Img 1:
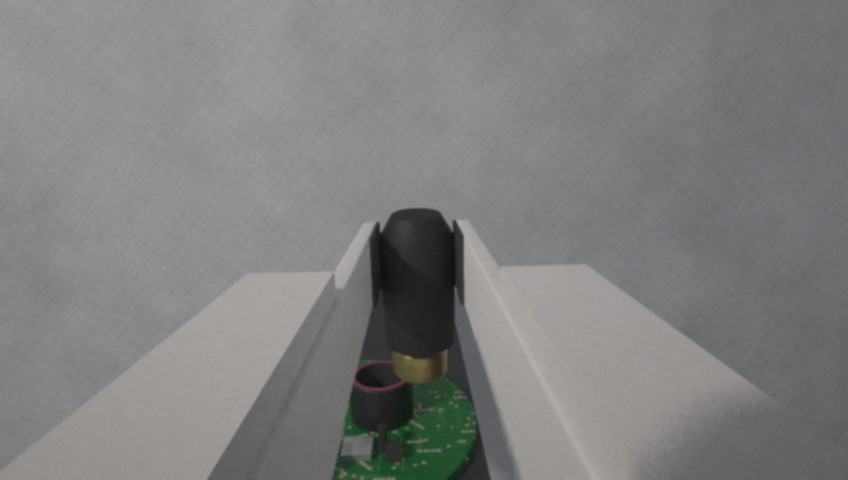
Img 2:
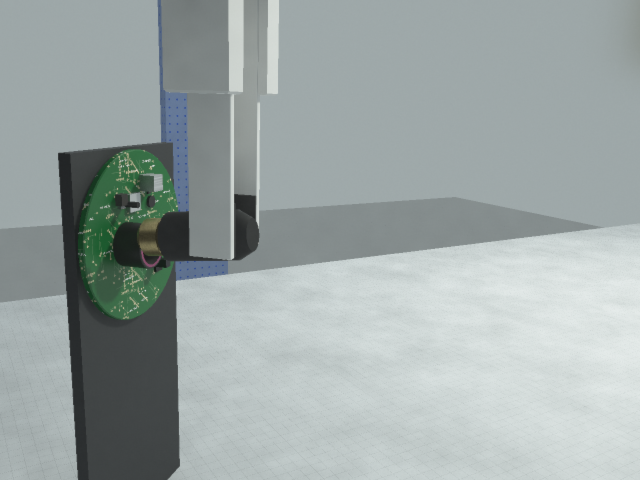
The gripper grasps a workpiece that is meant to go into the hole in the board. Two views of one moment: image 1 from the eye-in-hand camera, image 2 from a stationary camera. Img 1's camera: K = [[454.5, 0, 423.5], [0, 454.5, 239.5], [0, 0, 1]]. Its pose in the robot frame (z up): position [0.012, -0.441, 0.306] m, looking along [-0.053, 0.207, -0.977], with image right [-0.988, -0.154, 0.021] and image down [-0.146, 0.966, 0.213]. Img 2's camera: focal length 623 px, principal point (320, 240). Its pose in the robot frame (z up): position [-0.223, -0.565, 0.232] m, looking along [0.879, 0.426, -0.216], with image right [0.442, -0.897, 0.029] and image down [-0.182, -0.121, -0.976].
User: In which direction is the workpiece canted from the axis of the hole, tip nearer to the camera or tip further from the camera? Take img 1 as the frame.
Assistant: Further
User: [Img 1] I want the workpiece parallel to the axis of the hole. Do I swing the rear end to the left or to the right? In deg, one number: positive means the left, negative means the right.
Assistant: 0
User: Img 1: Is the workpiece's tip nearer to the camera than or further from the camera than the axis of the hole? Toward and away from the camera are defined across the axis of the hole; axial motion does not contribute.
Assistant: Nearer
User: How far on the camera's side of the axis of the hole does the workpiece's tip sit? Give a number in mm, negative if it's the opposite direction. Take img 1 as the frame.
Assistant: 8.6
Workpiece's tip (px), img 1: (420, 373)
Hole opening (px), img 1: (380, 374)
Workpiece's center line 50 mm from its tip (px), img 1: (416, 231)
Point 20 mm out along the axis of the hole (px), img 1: (378, 321)
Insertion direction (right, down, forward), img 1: [0.02, 0.98, 0.21]
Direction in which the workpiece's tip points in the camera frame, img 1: [0.02, 0.95, 0.32]
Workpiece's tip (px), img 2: (144, 237)
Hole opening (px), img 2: (152, 246)
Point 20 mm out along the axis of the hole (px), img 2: (188, 250)
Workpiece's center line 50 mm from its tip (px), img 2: (242, 234)
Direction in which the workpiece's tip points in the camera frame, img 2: [-0.96, 0.02, 0.28]
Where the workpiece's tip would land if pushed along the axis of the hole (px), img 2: (136, 236)
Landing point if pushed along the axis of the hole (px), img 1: (420, 385)
